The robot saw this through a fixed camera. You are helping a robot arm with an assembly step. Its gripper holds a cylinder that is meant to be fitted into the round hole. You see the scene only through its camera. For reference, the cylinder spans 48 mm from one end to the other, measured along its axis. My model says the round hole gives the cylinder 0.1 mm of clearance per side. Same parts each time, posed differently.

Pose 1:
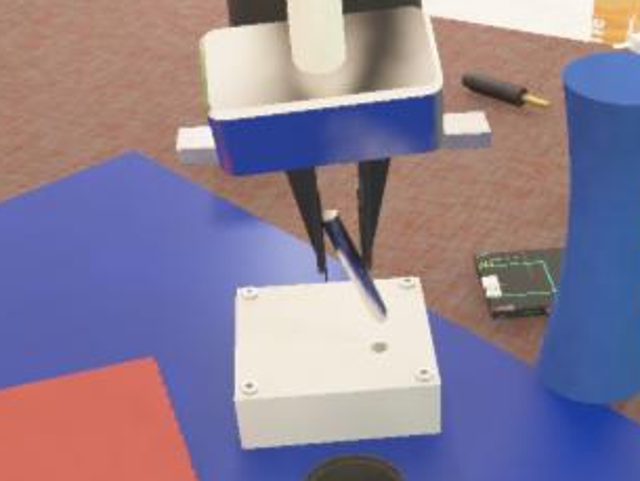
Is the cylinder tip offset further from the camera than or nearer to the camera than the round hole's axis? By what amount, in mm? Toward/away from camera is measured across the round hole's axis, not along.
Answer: further, 1 mm
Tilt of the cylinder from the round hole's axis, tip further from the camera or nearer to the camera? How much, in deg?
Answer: further, 1 degree
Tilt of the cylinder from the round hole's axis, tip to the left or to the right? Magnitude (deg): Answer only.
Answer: right, 21 degrees
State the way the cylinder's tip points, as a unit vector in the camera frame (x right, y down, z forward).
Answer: [0.35, 0.66, 0.66]

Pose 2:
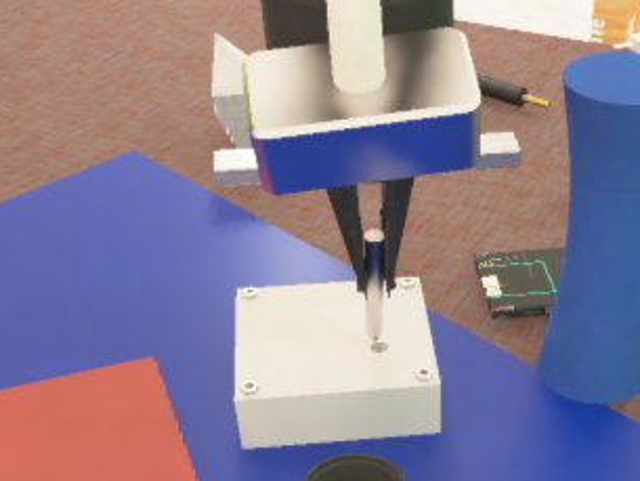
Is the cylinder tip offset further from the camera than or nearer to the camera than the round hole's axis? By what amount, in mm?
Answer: further, 2 mm
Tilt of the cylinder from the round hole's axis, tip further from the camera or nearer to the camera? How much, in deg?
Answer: further, 7 degrees
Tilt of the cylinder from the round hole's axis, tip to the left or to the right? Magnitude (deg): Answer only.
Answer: left, 2 degrees
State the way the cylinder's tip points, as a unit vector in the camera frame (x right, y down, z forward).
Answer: [-0.06, 0.65, 0.76]
